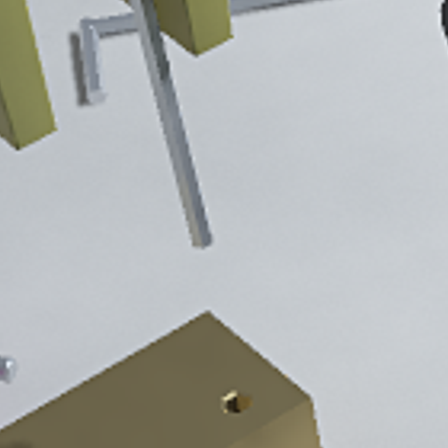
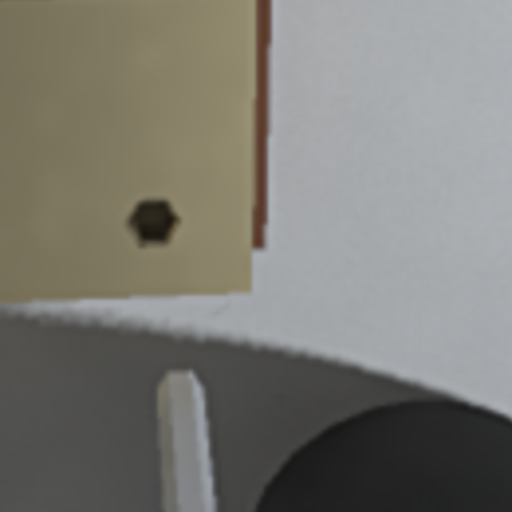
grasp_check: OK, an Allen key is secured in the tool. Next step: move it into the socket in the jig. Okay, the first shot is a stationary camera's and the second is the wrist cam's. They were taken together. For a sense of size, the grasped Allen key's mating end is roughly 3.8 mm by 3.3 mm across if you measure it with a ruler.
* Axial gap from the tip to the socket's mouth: 35.0 mm
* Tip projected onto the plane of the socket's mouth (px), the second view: [152, 221]
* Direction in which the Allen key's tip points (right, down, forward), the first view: [0.10, 0.70, 0.70]
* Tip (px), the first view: [203, 242]
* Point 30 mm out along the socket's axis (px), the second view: [175, 362]
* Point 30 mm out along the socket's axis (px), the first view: [208, 266]
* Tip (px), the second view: [179, 388]

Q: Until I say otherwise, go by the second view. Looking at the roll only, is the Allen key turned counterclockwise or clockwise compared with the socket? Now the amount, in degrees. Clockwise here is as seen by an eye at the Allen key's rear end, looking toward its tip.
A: Clockwise, 0.6°

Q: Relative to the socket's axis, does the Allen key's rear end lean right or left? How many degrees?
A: Left, 2.1°

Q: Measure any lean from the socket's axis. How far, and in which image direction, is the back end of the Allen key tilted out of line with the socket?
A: 2.1° to the left
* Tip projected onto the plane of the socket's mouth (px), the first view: [236, 401]
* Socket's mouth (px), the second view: [152, 223]
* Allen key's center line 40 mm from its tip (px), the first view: [153, 48]
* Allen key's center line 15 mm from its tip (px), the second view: [187, 479]
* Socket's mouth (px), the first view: [237, 402]
